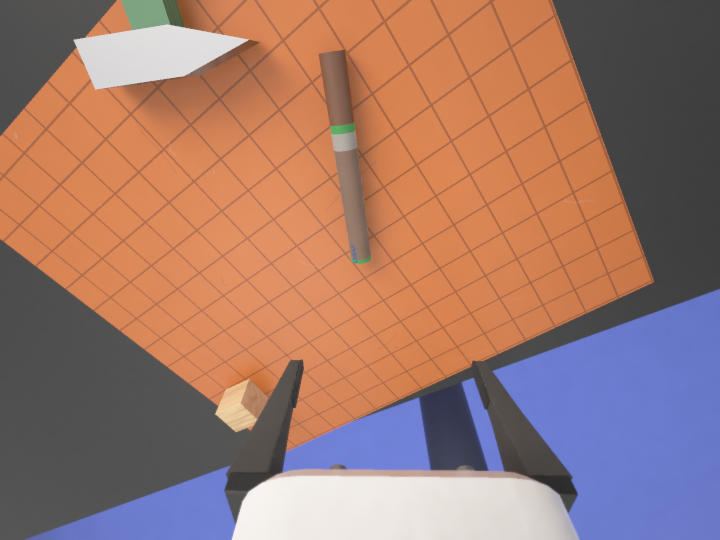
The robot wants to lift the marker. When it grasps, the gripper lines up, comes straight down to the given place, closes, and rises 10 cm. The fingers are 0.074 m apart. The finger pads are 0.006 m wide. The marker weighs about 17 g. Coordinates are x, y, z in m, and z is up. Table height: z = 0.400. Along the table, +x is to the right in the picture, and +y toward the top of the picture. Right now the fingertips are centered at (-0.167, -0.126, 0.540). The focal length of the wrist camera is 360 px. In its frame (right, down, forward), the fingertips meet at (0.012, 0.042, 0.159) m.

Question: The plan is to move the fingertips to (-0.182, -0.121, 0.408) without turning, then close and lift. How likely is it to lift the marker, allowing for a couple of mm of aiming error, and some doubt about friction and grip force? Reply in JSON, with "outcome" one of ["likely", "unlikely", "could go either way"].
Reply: {"outcome": "likely"}

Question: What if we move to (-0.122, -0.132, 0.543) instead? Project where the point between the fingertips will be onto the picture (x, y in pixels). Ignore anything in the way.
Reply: (489, 379)

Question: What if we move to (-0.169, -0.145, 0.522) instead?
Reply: (379, 366)

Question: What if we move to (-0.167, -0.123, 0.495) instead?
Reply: (382, 301)

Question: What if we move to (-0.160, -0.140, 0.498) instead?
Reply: (394, 329)
